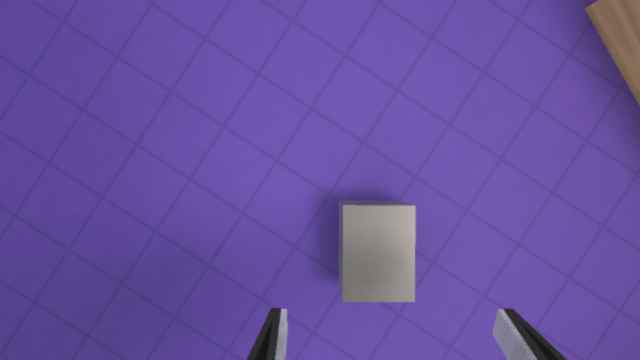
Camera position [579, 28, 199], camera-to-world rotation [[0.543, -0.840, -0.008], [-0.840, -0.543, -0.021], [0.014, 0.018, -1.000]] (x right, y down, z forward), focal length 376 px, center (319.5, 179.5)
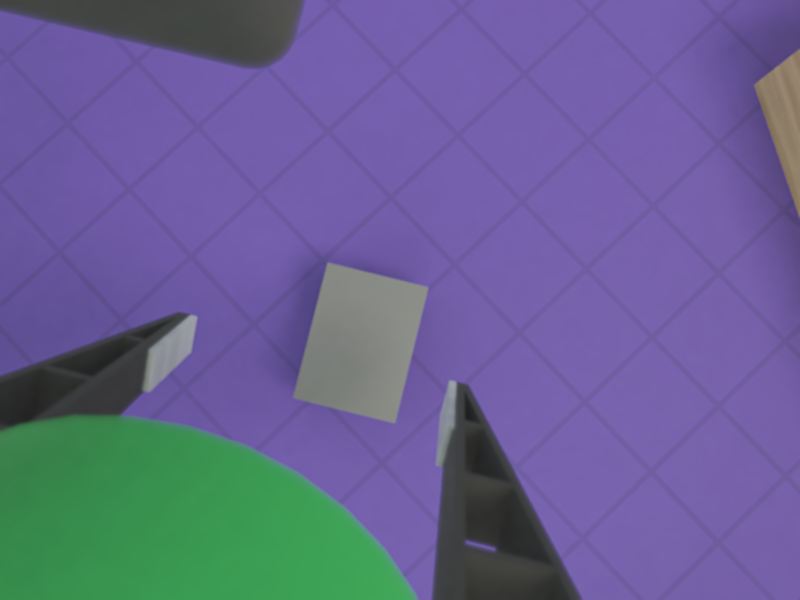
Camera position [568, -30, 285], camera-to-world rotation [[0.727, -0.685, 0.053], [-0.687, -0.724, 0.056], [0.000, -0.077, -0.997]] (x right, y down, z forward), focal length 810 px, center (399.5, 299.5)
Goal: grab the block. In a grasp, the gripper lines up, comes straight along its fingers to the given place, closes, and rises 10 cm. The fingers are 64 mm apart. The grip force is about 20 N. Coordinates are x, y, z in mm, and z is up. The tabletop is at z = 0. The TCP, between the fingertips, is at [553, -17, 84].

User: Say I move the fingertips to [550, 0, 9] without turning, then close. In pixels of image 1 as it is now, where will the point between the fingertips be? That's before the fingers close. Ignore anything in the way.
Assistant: [329, 250]

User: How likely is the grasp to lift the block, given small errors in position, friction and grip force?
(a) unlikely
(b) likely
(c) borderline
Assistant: a

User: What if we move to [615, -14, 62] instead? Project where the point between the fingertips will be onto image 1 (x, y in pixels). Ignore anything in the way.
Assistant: [464, 152]

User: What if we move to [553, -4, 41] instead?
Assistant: [345, 265]

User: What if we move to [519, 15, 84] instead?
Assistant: [243, 358]

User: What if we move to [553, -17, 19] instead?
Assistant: [363, 267]

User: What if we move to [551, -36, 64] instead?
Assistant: [421, 331]
